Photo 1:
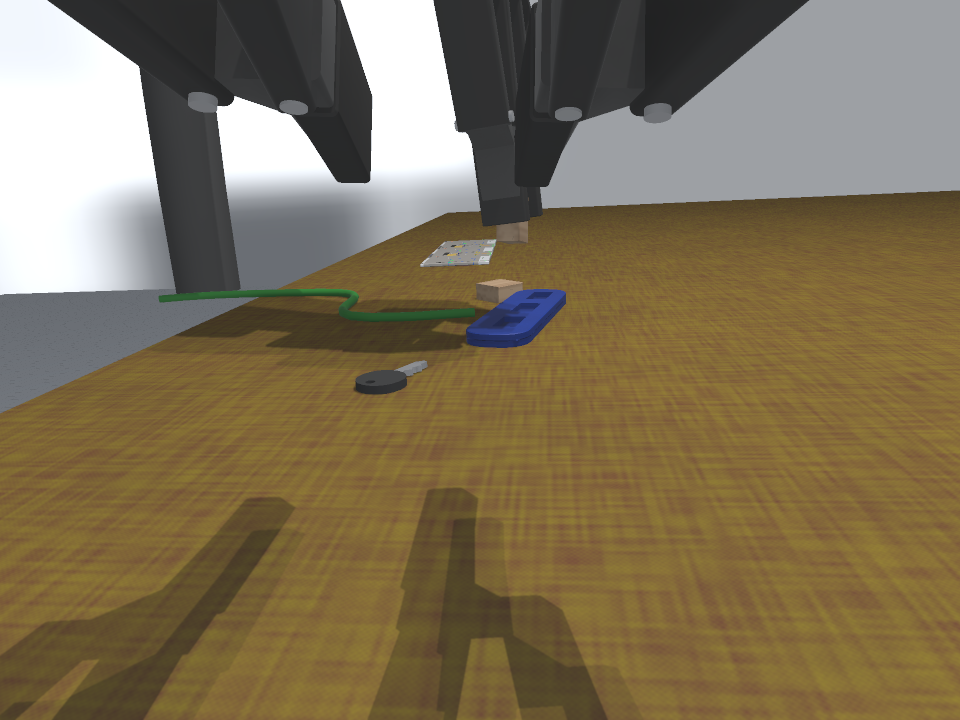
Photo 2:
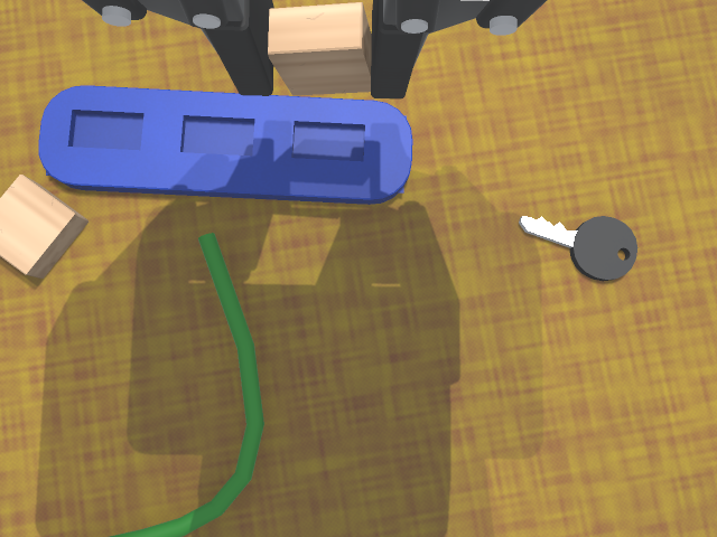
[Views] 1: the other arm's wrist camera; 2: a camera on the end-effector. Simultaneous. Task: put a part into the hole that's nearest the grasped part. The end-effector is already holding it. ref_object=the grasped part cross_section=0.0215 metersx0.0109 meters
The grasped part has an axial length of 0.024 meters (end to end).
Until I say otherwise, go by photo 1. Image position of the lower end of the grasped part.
(512, 242)

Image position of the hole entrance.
(509, 321)

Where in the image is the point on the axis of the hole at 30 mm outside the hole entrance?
(507, 264)

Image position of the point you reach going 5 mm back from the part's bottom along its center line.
(512, 232)

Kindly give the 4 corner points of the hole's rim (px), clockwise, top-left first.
(491, 326), (504, 316), (526, 316), (515, 326)

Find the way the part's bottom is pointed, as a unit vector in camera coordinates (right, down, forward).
[0.00, 0.99, 0.12]

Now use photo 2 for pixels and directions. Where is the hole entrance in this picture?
(328, 141)

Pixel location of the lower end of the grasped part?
(334, 74)

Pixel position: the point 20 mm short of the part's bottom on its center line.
(317, 35)

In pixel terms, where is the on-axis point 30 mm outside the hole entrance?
(326, 104)

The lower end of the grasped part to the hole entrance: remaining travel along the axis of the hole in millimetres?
41.1 mm

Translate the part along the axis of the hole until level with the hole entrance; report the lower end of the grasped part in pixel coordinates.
(336, 130)

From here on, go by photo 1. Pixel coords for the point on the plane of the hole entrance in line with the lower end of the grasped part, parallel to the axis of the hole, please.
(515, 322)

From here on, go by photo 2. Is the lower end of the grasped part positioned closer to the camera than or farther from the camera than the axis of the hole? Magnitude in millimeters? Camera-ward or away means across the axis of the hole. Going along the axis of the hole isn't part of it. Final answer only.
Farther, 3.5 mm

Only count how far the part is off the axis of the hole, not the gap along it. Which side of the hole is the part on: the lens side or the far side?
the far side

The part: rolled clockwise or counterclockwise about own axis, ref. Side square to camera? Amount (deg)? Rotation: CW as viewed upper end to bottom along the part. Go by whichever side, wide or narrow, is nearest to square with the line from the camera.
Clockwise, 23 degrees

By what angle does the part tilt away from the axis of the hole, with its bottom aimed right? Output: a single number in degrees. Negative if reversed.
10

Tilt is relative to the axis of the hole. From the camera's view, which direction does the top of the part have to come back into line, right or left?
Right

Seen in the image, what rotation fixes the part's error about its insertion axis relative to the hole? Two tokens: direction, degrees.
clockwise 2

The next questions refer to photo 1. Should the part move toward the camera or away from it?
away

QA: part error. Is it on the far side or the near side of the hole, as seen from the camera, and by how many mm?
Near side, 3.2 mm
